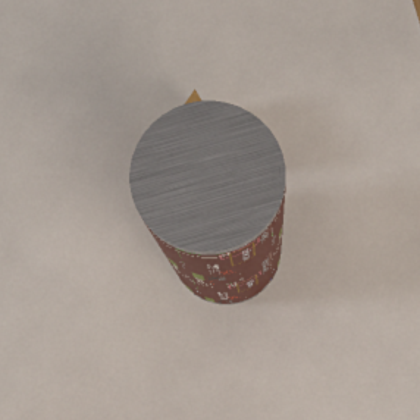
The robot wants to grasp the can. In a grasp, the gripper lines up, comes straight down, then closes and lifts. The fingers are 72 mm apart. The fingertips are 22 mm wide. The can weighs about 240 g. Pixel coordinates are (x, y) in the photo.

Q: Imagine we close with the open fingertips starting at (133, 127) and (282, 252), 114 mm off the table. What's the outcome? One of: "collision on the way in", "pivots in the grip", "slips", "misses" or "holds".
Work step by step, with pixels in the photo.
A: Way in: clear.
The fingers overlap it by 20 mm from their tips.
Width at the pads: 52 mm
Once gripped, the pads press on it head-on.
Weight: about 240 g
Center of mass: (219, 220), 1 mm horizontally from the middle of where it's gripped
The pads can hold that.
Answer: holds
